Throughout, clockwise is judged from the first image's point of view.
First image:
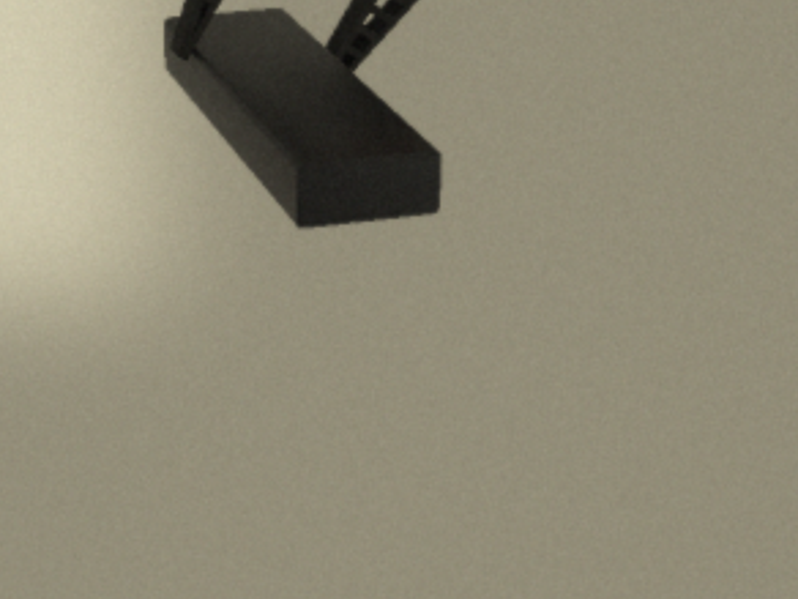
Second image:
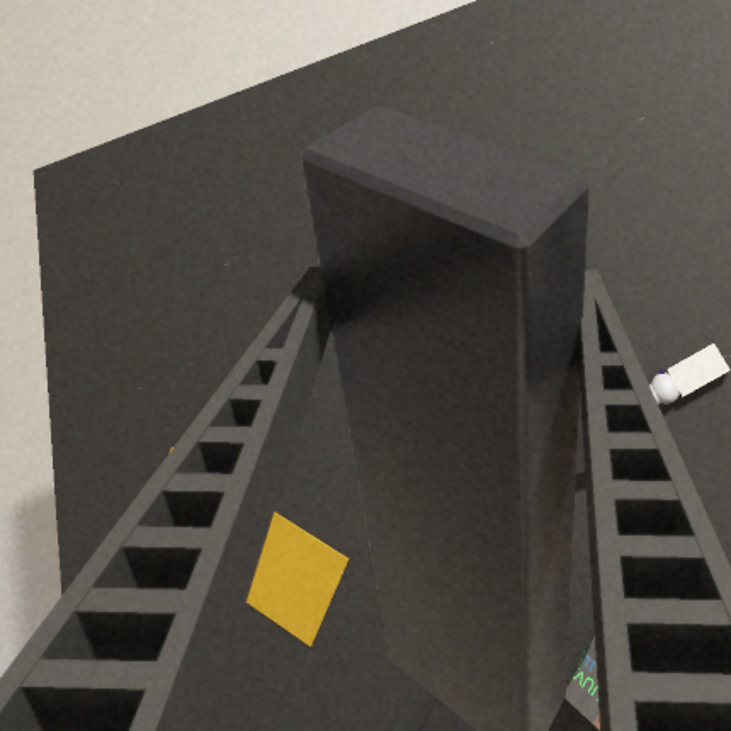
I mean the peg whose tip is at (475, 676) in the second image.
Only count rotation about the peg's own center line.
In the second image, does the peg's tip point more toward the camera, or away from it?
away
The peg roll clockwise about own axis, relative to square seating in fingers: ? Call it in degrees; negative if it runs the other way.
-32.0
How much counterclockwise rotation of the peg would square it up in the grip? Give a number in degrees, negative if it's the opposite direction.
-32.0
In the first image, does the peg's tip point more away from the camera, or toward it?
toward
